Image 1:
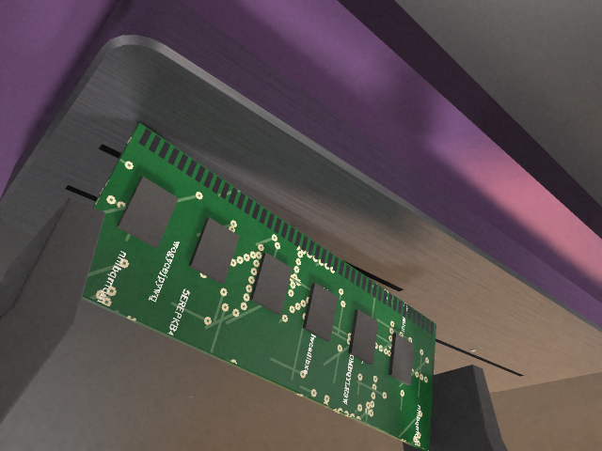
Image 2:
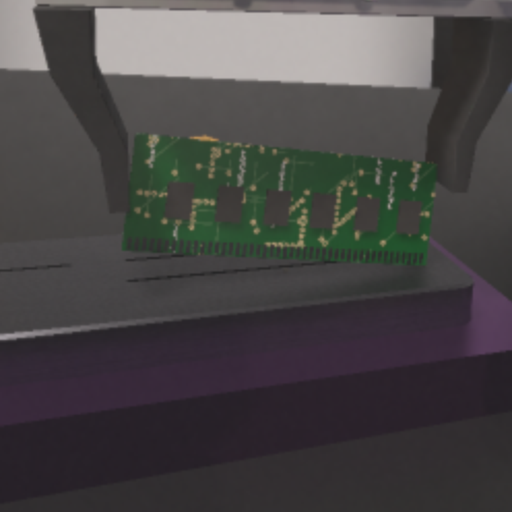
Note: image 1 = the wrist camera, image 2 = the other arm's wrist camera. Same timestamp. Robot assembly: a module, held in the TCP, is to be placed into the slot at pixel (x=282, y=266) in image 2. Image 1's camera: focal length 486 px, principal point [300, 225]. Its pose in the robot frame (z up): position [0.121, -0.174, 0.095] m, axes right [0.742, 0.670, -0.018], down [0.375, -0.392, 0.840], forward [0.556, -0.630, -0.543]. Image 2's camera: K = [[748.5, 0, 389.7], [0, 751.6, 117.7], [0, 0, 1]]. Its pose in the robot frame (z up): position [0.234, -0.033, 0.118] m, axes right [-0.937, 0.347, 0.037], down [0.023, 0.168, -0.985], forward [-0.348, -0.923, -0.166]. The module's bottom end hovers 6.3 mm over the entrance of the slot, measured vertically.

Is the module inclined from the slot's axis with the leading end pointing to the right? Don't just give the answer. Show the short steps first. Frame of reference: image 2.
Leading end at [283, 258]
30 mm back along its center line: [295, 158]
If it were straight, that would be at [285, 159]
The difference has a component of 10.7 px to the right
At about 3.42 px/mm, that's 10.7 / 3.42 = 3.1 mm
Its tail end leans asin(3.1 / 30) = 6° that way, so its leading end points to the left
So: No

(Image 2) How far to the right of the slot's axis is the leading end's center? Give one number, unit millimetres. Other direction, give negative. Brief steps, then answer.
Leading end at [283, 258], slot at [282, 266]
Gap along the axis ≈ 6.3 mm
Pushed straight in, it lands at [283, 278]
Its miss has a component of 0.8 px to the right
Scale that way ≈ 3.3 px/mm
Offset = 0.8 / 3.3 = 0.2 mm
So: 0.2

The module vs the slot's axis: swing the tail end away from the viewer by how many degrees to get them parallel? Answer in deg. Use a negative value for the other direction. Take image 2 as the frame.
-9

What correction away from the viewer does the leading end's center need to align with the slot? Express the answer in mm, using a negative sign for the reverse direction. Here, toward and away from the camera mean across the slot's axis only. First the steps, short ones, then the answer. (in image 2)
Image 2: leading end at [283, 258], slot at [282, 266]
Image 1: leading end at [316, 244], slot at [283, 234]
Let g be the gap along the axis, d the offset away from image 2's camera, and s the offset to the right in image 2
s ≈ 0.2 mm
In image 2 it looks 2.4 mm out along the axis: 0.93 g + 0.36 d = 2.4
In image 1 it looks 7.6 mm across the axis (right is positive): -0.78 d - 0.62 s = 7.6
Solving: g = 6.4 mm, d = -9.9 mm
So: 9.9

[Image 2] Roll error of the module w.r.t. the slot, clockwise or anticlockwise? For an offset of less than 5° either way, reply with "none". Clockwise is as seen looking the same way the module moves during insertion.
none

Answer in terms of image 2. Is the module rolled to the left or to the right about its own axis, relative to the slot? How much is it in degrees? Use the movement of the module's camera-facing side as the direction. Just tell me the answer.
Left, 1°
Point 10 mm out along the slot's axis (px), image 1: [281, 270]
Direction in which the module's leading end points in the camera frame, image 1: [0.20, -0.82, 0.53]
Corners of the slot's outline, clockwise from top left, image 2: [133, 279], [412, 253], [414, 255], [133, 281]
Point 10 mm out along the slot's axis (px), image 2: [283, 235]
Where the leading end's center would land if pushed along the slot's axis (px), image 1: [316, 221]
